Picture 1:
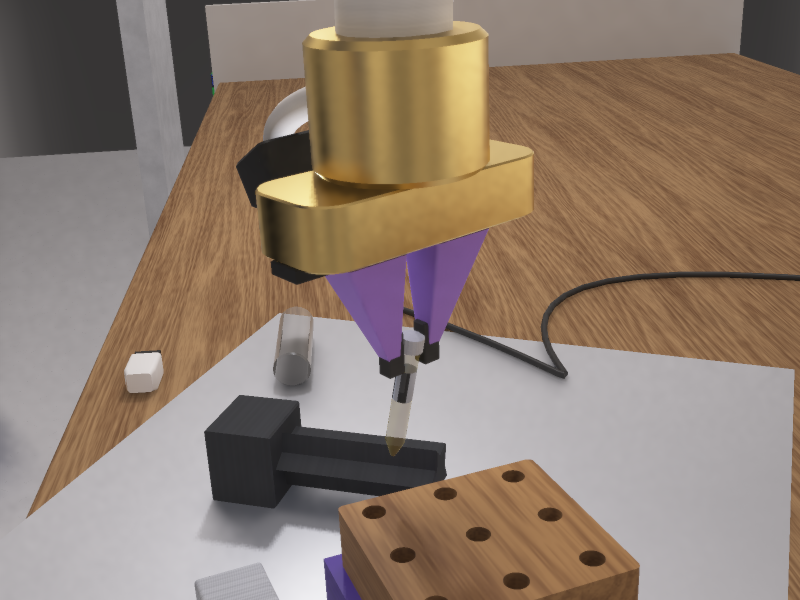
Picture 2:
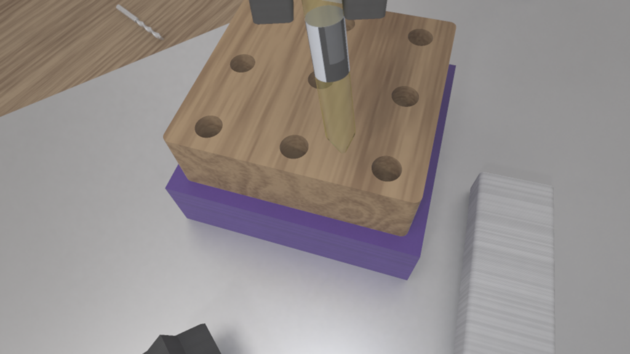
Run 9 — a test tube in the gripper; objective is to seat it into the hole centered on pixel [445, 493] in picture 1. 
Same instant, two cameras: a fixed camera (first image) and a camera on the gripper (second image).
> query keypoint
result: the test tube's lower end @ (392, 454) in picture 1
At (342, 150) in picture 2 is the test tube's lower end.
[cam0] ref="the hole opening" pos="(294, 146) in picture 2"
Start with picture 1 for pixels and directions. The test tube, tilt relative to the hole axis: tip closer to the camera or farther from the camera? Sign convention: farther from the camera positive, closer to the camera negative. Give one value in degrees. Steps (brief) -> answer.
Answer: Tip at (392, 454)
50 mm back along its center line: (408, 358)
If it were straight, that would be at (387, 354)
The difference has a component of 2.5 px closer to the camera
At about 0.97 px/mm, that's 2.5 / 0.97 = 2.6 mm
Its top leans asin(2.6 / 50) = 3° that way, so its tip points farther from the camera
Answer: 3

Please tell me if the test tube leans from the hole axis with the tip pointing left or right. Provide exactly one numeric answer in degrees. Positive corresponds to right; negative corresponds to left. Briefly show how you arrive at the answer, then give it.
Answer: Tip at (392, 454)
50 mm back along its center line: (408, 358)
If it were straight, that would be at (387, 354)
The difference has a component of 21.0 px right
At about 2.3 px/mm, that's 21.0 / 2.3 = 9.1 mm
Its top leans asin(9.1 / 50) = 10° that way, so its tip points left
Answer: -10

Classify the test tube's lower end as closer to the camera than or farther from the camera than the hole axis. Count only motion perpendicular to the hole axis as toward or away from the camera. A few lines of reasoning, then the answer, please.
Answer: Picture 1: tip at (392, 454), hole at (445, 493)
Picture 2: tip at (342, 150), hole at (294, 146)
Let g be the gap along the axis, d the offset away from picture 1's camera, and s the offset to the right in picture 1
s ≈ -23.3 mm
In picture 1 it looks 17.8 mm out along the axis: 0.84 g + 0.54 d + 0.02 s = 17.8
In picture 2 it looks -3.2 mm out along the axis: 0.57 g - 0.57 d + 0.59 s = -3.2
Solving: g = 20.5 mm, d = 2.0 mm
Answer: Farther
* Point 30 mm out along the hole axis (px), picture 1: (443, 436)
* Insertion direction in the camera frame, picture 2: [0.03, 0.50, 0.86]
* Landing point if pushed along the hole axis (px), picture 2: (341, 183)
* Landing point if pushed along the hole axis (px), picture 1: (394, 493)

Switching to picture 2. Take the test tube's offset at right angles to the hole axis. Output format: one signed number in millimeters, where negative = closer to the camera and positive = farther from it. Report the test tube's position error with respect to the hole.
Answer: -16.6

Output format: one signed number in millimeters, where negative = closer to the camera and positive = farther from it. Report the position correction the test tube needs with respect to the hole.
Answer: 16.6
